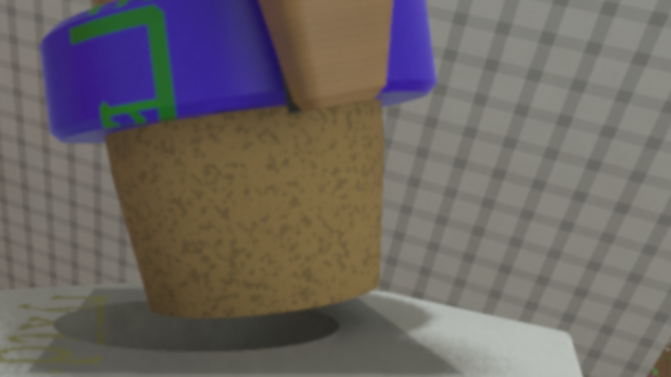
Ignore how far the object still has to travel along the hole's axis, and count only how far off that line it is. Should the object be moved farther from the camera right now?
No

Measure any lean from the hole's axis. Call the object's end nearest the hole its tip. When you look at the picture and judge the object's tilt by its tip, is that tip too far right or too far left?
The tip is too far right.

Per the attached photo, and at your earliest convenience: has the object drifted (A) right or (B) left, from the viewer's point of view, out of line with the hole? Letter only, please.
A

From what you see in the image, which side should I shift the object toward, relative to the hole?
The left

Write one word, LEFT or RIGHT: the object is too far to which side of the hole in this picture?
RIGHT
